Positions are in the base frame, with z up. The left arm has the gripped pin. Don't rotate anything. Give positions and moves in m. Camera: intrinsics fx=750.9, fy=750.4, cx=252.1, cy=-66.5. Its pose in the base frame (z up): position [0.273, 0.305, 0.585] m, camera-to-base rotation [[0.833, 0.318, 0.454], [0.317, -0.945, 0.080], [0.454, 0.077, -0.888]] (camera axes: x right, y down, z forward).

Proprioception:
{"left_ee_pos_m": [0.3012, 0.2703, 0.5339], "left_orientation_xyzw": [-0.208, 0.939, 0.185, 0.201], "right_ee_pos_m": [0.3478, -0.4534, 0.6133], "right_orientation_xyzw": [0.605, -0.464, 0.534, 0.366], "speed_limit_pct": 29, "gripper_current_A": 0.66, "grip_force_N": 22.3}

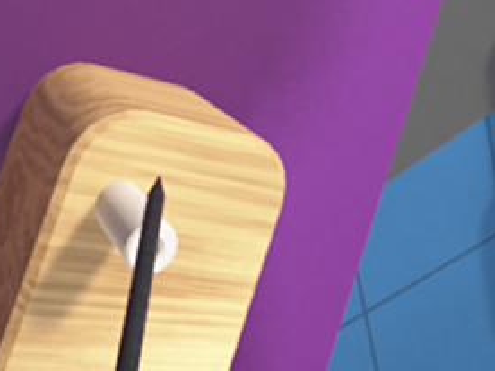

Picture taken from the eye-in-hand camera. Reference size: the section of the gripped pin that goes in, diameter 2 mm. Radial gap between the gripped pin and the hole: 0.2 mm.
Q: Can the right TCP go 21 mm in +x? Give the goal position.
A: [0.3688, -0.4534, 0.6133]
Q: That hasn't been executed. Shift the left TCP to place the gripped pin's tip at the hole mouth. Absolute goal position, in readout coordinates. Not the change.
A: [0.3049, 0.2610, 0.5307]
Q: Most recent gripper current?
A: 0.66 A
